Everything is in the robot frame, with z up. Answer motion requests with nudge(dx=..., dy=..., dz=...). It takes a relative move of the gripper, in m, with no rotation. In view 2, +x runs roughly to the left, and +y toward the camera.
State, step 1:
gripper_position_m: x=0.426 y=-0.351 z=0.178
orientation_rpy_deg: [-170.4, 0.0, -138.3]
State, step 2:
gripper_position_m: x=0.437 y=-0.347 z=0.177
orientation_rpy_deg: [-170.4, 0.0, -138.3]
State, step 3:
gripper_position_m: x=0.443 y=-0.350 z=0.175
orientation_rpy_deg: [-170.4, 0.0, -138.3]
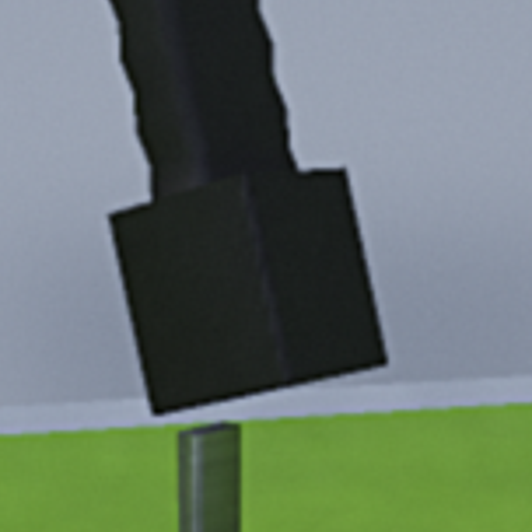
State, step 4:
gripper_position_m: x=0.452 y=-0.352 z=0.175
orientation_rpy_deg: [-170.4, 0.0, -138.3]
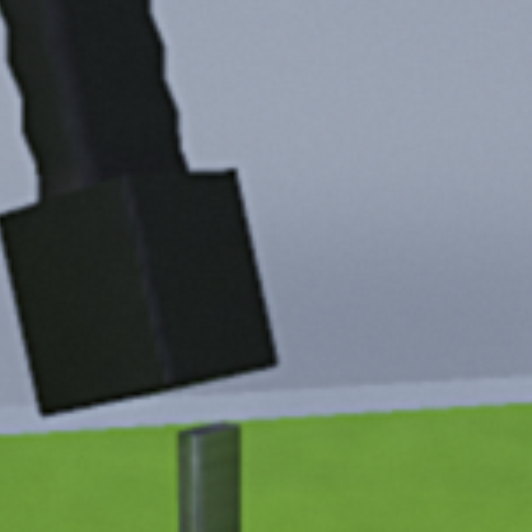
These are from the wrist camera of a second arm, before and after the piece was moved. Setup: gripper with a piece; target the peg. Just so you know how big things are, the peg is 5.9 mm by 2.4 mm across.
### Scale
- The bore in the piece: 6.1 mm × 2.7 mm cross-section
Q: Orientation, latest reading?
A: [-170.4, 0.0, -138.3]
